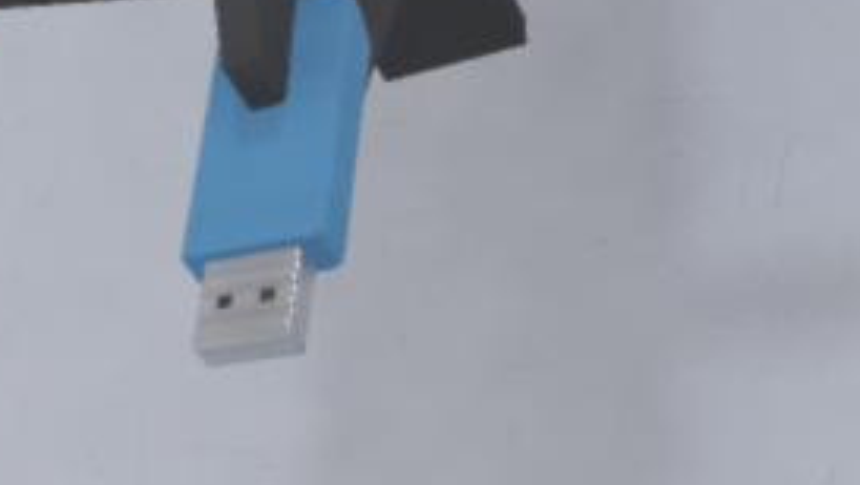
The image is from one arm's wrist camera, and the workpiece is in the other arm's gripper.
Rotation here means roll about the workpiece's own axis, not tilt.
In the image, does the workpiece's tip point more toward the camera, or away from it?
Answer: Toward
